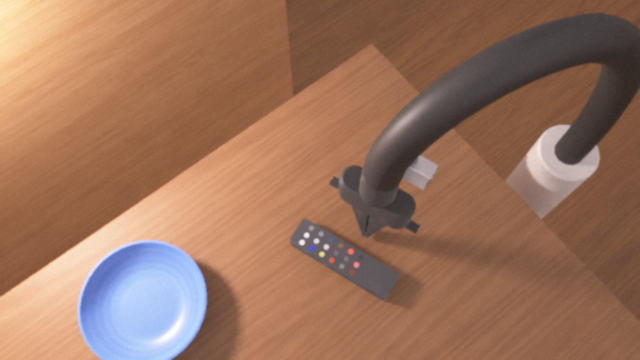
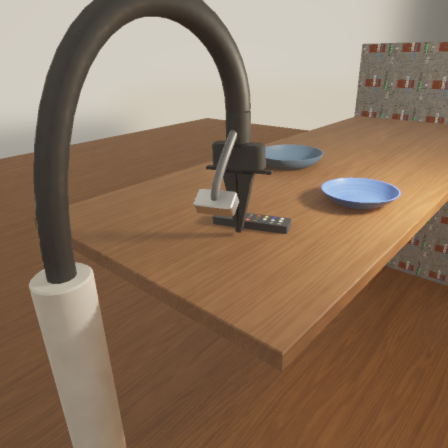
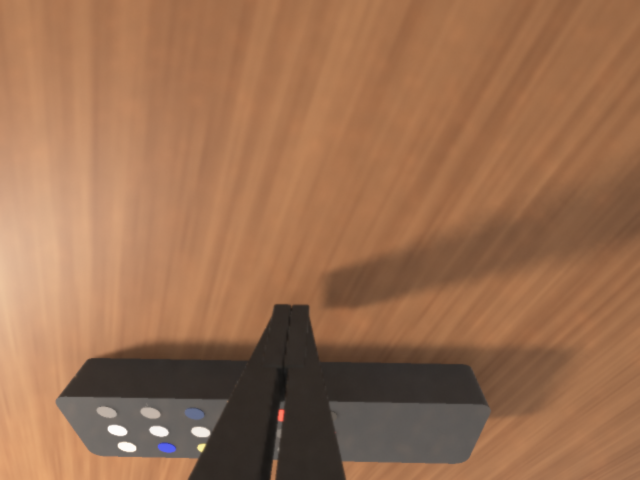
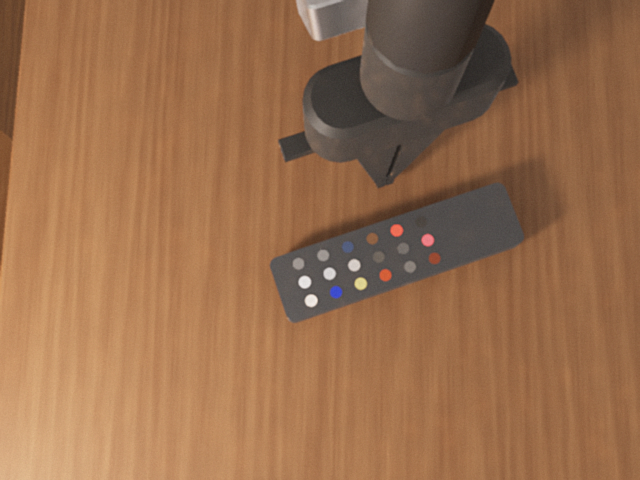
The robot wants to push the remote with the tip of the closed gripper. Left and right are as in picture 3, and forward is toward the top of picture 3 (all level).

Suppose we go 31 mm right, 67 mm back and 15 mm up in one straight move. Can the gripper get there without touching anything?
No
